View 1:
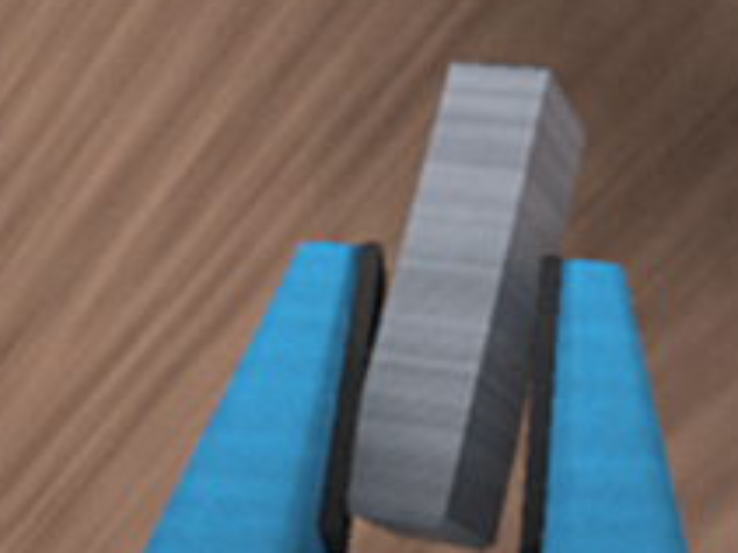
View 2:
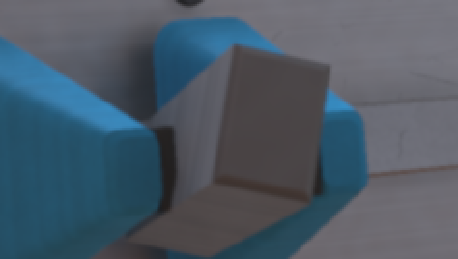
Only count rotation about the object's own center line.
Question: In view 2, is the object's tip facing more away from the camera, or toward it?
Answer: Toward
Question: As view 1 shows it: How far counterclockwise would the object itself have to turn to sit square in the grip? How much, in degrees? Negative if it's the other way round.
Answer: -18
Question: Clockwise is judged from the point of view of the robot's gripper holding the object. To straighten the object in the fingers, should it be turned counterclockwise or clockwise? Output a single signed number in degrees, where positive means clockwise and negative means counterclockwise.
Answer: 18
